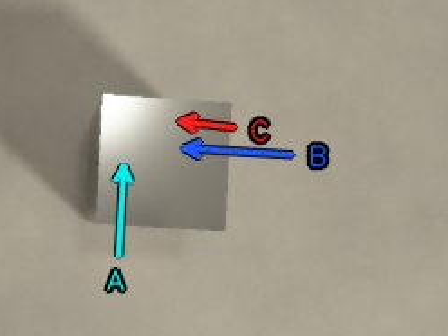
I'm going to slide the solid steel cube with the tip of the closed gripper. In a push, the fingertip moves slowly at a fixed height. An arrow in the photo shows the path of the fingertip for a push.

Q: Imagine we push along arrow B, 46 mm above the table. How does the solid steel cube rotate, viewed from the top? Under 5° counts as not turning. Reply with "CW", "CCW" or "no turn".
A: CCW
